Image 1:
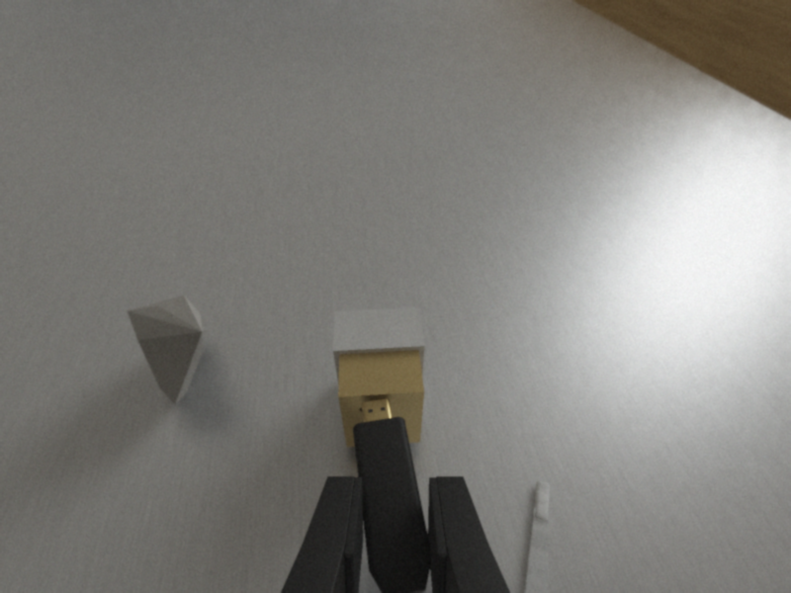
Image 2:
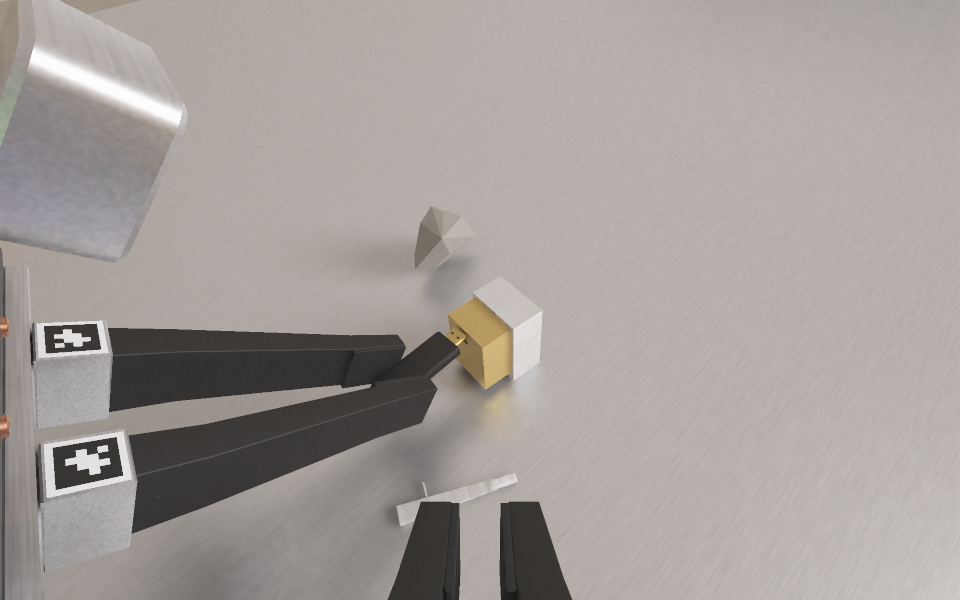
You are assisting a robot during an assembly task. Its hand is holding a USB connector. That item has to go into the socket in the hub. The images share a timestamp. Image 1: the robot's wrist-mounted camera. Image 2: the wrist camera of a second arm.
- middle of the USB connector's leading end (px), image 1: (375, 401)
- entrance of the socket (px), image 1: (373, 408)
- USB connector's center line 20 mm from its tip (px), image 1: (385, 468)
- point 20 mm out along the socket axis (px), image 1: (375, 473)
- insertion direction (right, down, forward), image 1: [-0.07, -0.71, 0.70]
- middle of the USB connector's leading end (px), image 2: (461, 332)
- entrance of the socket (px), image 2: (462, 338)
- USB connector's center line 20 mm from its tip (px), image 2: (426, 360)
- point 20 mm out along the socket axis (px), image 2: (424, 361)
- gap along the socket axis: 1 mm
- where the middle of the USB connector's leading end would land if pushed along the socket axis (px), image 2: (462, 332)
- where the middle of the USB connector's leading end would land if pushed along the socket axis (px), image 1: (375, 400)
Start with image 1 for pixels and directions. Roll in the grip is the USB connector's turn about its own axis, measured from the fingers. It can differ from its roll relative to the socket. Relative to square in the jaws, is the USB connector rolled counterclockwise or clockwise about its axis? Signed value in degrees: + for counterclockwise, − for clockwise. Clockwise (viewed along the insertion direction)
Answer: 0
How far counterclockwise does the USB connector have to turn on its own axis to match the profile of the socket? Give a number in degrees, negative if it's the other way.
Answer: -1
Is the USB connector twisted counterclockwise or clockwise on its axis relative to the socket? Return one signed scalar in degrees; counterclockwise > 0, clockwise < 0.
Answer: 1
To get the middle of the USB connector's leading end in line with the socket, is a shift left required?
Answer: yes
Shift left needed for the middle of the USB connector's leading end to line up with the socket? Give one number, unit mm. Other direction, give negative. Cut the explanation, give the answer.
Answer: 1
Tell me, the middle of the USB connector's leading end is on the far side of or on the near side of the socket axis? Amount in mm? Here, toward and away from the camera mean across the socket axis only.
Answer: 5 mm to the near side
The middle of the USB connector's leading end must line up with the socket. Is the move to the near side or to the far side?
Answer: far side
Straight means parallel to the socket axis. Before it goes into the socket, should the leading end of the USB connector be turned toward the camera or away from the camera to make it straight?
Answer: away
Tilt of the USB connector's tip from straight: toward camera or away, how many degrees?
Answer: Toward, 3°
